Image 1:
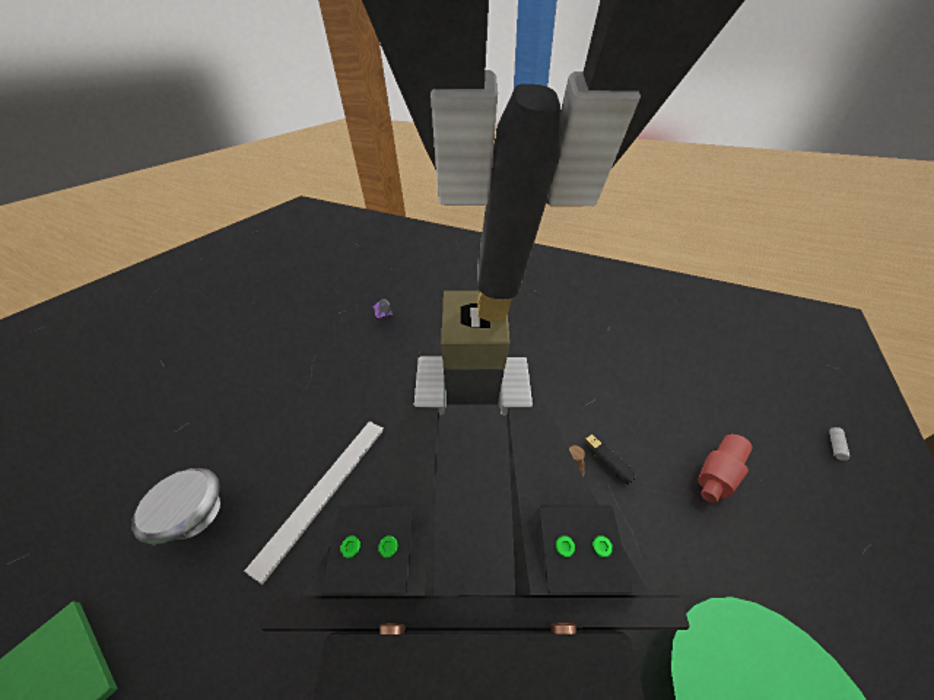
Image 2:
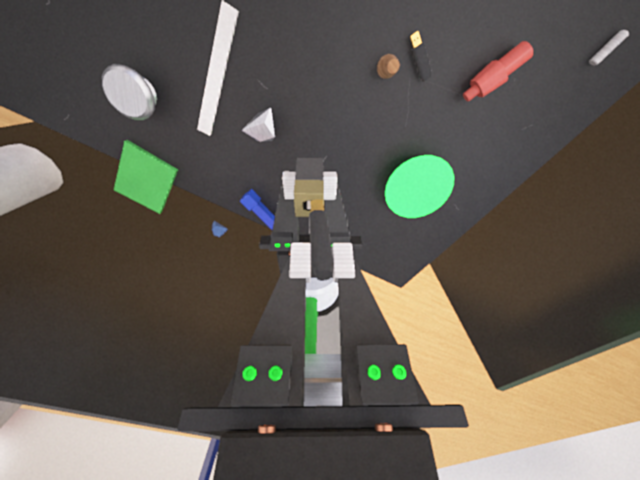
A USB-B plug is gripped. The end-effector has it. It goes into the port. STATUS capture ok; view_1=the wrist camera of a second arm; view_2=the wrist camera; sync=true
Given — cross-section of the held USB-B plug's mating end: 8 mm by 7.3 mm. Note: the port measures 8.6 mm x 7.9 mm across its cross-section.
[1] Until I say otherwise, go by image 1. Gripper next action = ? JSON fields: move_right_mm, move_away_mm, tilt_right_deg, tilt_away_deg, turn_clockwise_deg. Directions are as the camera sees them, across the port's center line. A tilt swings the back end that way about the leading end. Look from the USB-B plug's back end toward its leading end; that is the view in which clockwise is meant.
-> {"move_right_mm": -4.2, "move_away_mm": -1.8, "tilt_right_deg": -4, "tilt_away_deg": 0, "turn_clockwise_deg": 0}

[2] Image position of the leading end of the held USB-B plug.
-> (491, 310)

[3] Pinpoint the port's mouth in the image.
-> (475, 315)

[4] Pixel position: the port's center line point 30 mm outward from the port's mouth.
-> (479, 218)

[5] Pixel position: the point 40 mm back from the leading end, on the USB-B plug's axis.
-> (523, 161)

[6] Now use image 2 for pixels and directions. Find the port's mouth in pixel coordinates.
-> (309, 205)

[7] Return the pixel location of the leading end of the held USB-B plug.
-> (316, 204)

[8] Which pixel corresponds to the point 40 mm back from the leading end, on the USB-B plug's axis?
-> (322, 258)

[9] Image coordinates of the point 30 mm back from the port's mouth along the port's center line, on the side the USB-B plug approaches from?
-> (308, 244)

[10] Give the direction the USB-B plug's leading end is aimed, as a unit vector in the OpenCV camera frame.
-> [-0.08, -0.76, 0.64]

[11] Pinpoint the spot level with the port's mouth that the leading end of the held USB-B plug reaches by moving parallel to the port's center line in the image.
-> (316, 204)

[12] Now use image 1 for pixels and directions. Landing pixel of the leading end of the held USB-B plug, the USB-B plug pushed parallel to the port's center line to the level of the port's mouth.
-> (490, 311)
